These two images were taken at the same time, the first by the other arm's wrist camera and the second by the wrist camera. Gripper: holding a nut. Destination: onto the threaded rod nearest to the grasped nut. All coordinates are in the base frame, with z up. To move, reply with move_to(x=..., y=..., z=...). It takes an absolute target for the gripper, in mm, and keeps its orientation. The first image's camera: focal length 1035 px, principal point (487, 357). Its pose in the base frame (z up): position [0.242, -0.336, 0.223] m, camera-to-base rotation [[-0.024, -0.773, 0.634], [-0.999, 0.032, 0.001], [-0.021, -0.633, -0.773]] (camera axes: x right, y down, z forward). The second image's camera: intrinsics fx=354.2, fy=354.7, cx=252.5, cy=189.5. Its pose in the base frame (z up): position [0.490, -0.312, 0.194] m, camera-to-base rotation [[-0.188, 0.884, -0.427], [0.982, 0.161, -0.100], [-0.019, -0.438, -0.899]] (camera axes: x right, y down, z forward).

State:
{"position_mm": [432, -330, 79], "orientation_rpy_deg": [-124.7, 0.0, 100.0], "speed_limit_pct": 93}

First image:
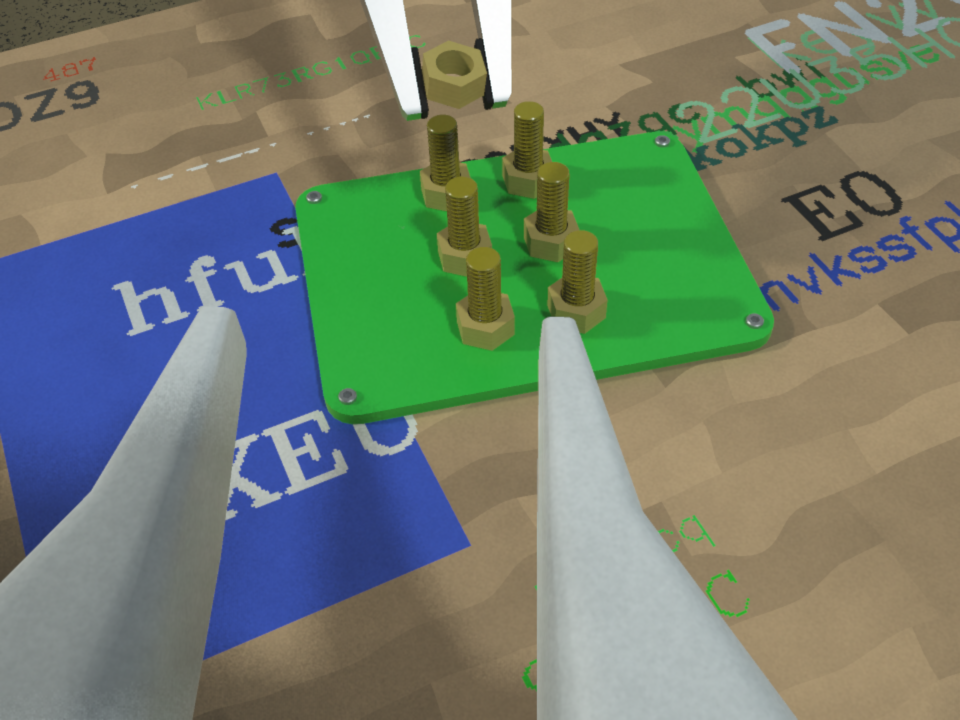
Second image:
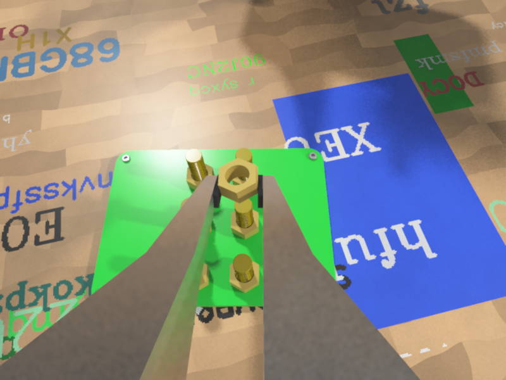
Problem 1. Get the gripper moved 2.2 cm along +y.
move_to(x=432, y=-308, z=79)
